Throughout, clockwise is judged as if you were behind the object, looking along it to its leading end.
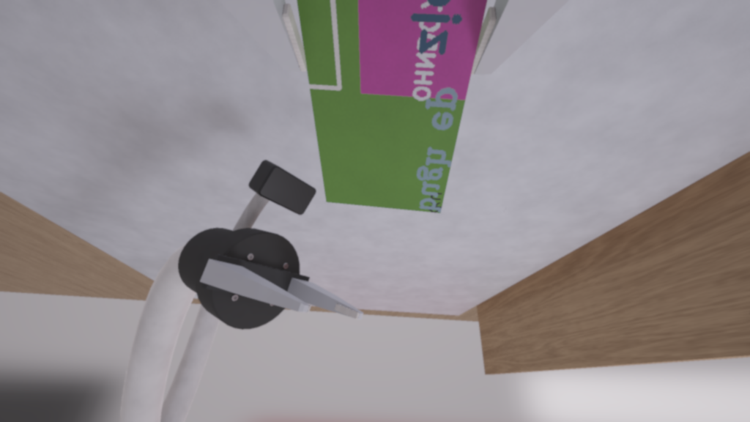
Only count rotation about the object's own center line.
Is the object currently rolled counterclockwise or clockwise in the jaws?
Clockwise

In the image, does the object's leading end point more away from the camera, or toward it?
Away

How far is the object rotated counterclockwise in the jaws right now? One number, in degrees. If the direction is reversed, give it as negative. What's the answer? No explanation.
-5.3
